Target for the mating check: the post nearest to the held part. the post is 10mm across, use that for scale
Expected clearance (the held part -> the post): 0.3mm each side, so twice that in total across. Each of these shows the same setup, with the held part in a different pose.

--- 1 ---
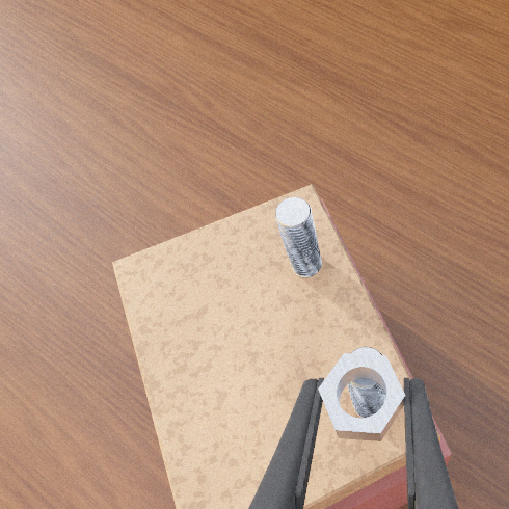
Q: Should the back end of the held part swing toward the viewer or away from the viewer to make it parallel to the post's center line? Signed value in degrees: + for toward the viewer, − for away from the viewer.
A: 0
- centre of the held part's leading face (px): (363, 402)

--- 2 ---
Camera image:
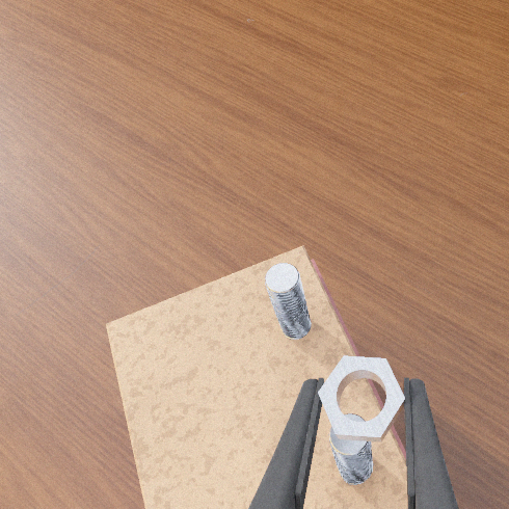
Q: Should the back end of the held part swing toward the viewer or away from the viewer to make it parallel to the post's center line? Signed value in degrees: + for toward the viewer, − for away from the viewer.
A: -8
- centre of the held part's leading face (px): (363, 402)

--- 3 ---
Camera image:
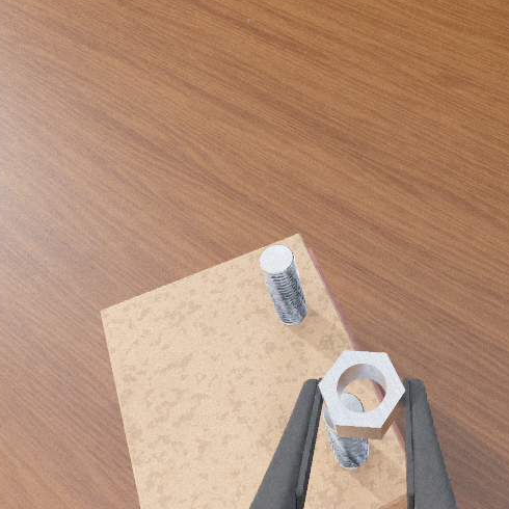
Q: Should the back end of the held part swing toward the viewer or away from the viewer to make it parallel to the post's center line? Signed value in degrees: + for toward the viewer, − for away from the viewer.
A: 0
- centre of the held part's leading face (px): (363, 401)

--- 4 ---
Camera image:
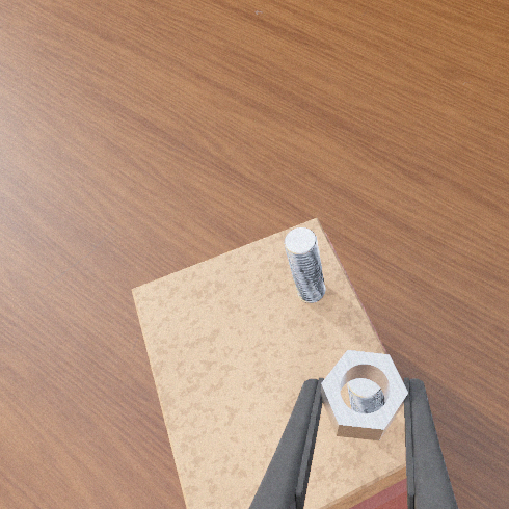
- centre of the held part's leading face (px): (361, 401)

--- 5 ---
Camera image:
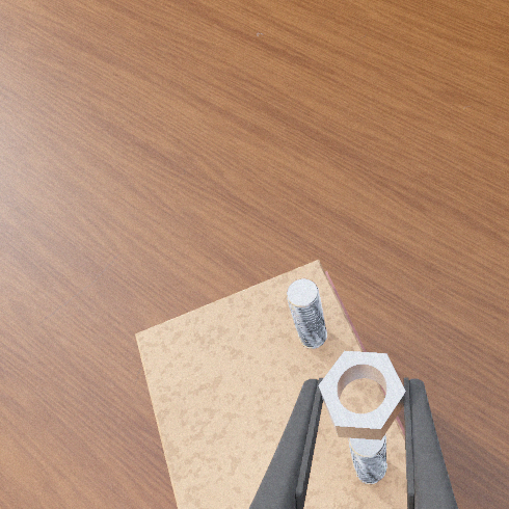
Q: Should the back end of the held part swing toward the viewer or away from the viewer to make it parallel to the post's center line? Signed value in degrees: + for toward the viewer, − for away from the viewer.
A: 0
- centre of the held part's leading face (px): (363, 401)

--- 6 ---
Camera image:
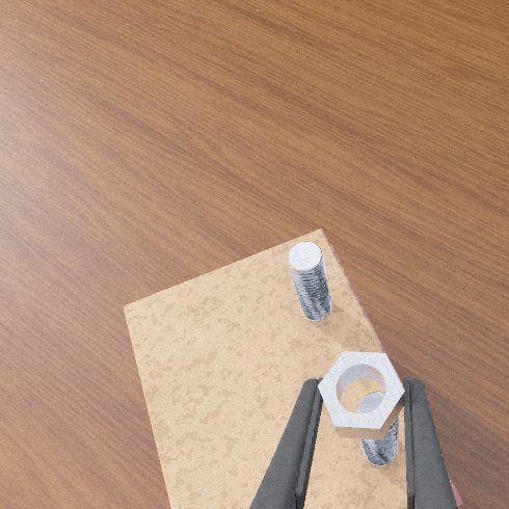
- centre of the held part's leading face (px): (363, 401)

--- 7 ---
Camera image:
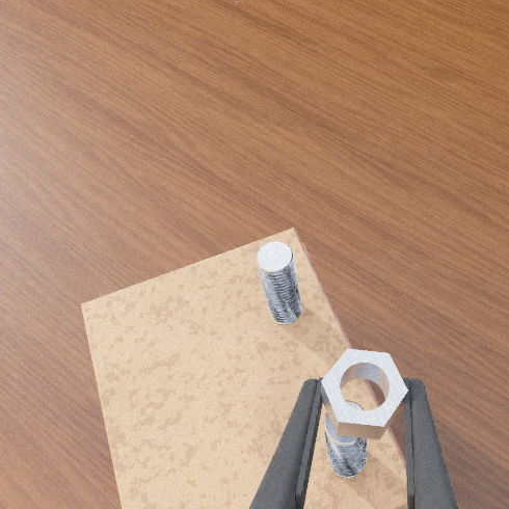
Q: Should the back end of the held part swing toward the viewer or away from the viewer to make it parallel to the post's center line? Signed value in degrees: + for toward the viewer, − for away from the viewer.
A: 3
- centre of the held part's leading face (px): (361, 401)

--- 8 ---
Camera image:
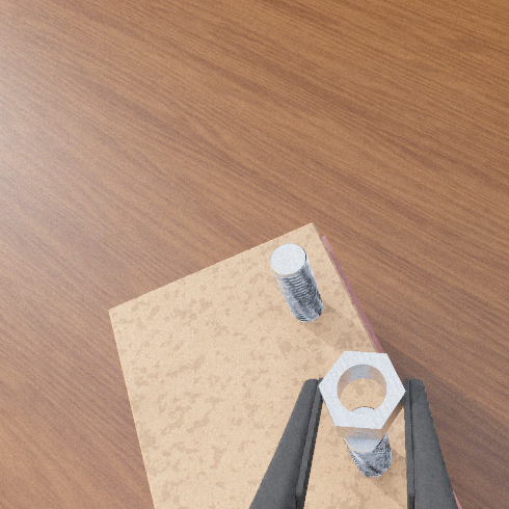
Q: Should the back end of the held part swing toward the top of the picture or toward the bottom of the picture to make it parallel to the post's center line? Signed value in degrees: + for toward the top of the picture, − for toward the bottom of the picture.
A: -3
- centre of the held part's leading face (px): (363, 401)
